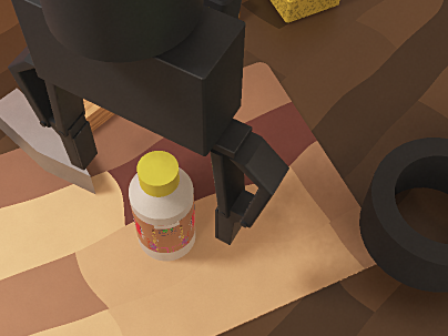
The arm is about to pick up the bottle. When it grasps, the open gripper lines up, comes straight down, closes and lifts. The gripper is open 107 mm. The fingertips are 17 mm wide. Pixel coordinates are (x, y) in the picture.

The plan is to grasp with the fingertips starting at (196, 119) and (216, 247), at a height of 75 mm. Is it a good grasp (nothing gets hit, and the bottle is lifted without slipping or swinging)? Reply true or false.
false
